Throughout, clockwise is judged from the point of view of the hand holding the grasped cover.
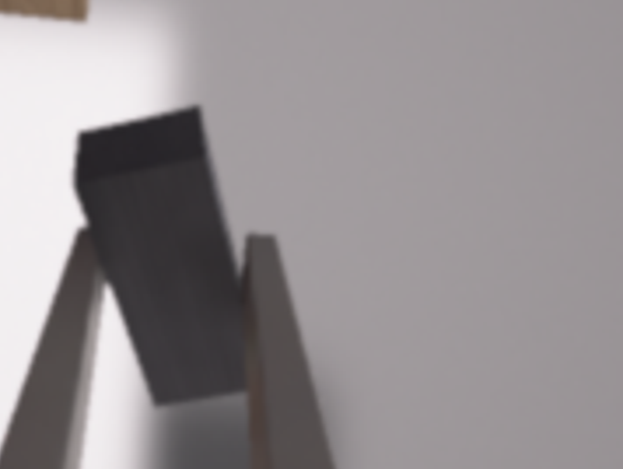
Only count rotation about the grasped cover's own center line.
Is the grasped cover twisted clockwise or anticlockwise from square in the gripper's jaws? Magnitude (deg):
anticlockwise, 14.3°
